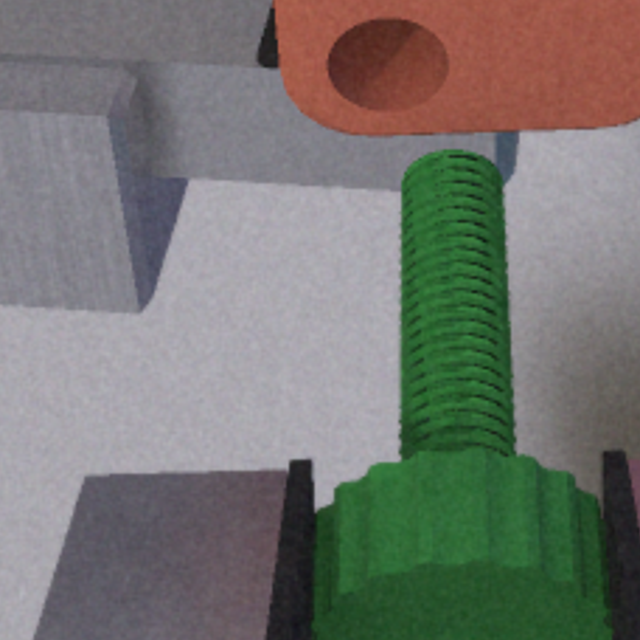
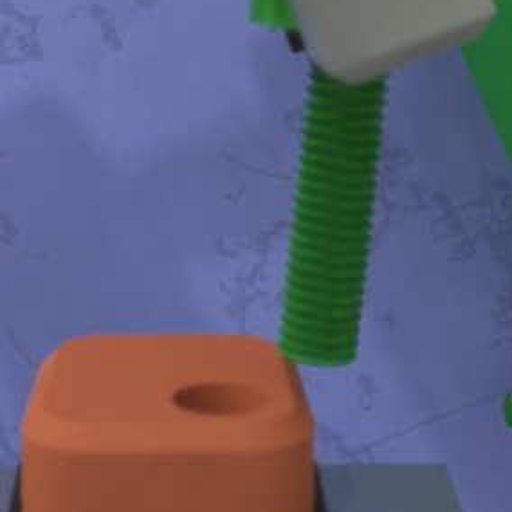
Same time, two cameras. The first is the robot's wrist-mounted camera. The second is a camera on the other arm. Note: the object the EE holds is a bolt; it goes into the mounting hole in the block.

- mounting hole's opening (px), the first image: (388, 65)
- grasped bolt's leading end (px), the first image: (452, 181)
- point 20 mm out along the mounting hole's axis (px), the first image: (390, 257)
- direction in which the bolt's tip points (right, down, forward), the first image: [-0.04, -0.70, 0.72]
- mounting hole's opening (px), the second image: (220, 398)
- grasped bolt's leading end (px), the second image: (316, 354)
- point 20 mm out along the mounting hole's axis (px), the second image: (223, 184)
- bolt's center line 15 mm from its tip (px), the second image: (333, 201)
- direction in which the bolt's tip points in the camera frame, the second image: [-0.10, 0.98, 0.20]
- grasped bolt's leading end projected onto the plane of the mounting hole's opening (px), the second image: (315, 382)
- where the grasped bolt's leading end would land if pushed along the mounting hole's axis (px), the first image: (451, 156)

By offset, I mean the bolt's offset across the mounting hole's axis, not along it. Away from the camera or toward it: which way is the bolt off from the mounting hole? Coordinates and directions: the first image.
away

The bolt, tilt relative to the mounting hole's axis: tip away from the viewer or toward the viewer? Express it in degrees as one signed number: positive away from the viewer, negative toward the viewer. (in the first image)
-5

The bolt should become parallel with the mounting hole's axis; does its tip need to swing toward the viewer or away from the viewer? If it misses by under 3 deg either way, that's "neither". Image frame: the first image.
away

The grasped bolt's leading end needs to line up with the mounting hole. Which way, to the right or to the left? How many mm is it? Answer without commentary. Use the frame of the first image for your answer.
4.5 mm left

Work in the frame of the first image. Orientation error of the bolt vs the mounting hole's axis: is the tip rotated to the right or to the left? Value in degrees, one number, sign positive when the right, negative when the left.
+1
